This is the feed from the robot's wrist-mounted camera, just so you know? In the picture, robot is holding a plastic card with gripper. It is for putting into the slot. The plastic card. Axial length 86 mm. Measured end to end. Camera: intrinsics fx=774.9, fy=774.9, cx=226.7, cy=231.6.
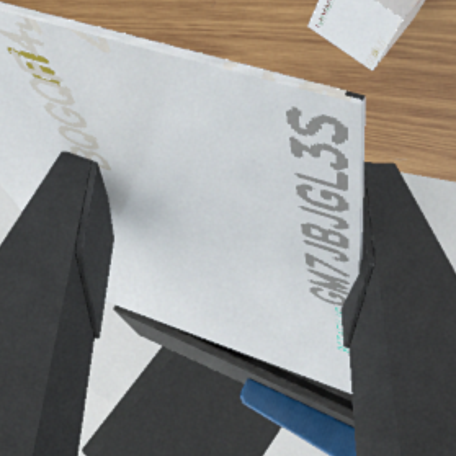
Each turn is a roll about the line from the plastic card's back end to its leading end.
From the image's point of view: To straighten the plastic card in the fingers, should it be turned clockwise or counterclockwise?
Counterclockwise
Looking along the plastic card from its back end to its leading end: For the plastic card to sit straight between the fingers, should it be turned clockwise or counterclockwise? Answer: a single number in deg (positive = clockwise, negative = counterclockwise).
-22
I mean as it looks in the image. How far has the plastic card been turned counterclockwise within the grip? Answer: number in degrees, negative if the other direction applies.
-22
